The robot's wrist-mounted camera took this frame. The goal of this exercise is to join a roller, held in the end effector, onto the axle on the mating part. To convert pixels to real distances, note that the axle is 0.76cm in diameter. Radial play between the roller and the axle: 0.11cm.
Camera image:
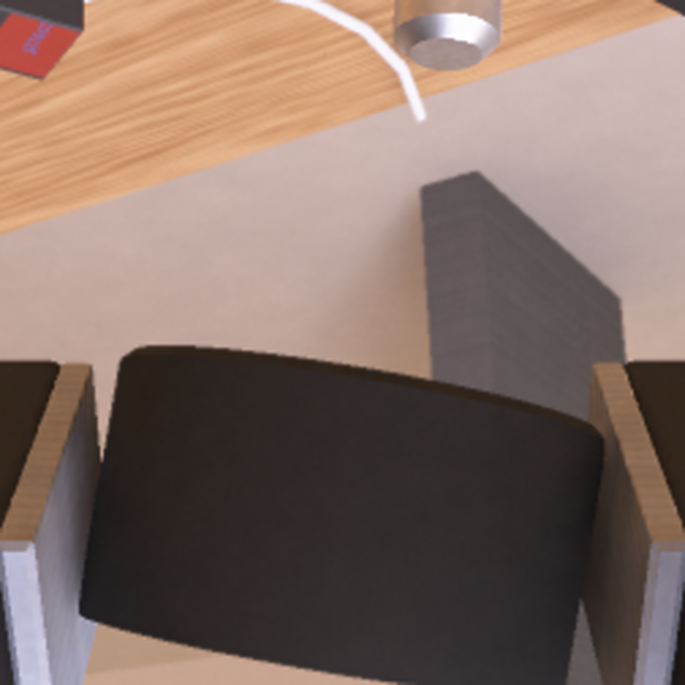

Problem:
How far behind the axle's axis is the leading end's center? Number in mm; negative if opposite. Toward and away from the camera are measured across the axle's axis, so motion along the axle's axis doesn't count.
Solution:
7
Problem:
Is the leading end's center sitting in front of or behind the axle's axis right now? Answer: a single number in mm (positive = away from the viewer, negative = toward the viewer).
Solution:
7
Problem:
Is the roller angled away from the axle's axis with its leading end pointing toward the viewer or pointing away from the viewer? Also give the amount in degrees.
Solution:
Toward, 7 degrees
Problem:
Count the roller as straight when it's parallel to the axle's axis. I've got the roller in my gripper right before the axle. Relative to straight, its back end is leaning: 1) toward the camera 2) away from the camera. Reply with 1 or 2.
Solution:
2
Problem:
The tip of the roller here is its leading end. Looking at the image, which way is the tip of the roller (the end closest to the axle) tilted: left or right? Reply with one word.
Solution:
right
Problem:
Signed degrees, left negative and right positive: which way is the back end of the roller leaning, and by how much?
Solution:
-7°
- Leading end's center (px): (364, 394)
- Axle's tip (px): (445, 54)
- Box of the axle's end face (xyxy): [408, 38, 483, 70]
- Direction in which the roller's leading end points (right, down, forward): [0.17, -0.99, 0.01]
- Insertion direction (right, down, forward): [0.05, -0.99, 0.14]
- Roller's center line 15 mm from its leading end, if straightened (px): (355, 600)
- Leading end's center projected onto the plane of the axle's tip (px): (378, 94)
